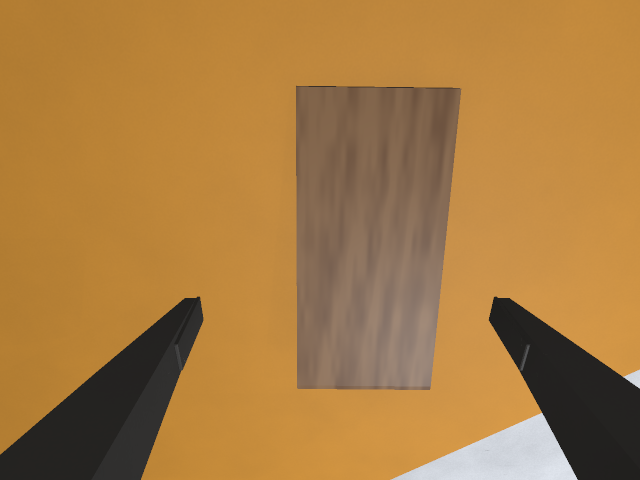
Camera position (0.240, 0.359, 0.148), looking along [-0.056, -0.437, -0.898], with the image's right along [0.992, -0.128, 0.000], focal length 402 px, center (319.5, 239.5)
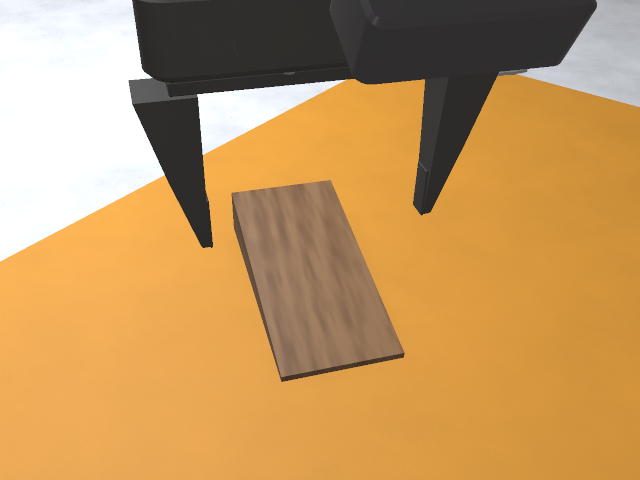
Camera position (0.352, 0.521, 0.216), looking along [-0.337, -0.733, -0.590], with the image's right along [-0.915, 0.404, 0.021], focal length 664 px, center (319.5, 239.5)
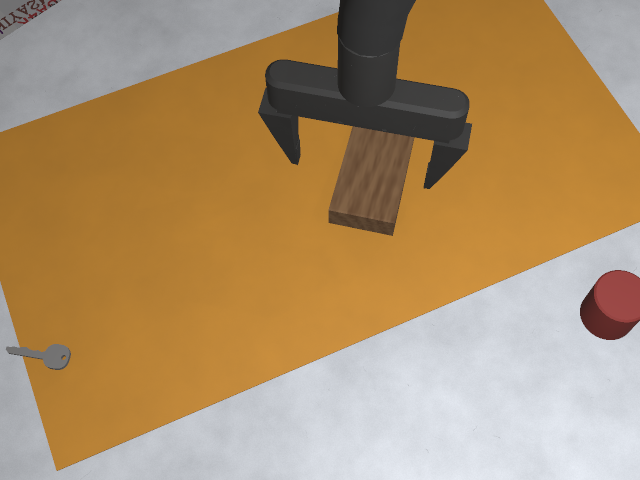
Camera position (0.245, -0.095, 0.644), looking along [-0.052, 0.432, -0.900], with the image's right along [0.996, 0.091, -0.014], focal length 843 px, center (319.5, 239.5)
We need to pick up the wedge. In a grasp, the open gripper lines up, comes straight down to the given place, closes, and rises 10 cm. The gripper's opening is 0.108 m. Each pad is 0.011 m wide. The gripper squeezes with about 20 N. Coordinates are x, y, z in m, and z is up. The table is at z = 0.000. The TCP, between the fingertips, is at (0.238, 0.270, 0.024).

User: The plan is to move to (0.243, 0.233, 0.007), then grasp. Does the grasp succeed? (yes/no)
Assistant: yes
